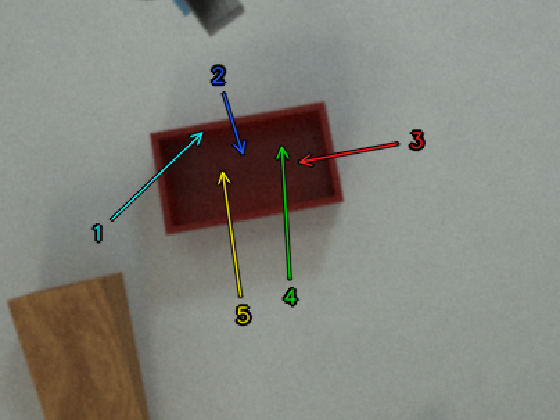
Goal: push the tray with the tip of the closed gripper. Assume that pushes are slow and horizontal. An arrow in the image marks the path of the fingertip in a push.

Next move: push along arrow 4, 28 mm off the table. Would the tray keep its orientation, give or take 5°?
No

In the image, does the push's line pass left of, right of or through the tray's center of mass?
Right of it

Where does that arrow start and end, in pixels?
From [289, 278] to [281, 147]
